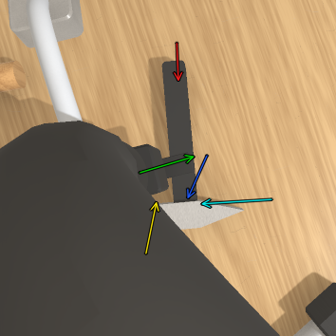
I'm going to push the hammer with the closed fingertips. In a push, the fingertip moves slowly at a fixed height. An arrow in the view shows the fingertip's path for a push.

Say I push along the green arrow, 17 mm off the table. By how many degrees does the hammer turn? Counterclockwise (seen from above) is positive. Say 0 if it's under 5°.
-29
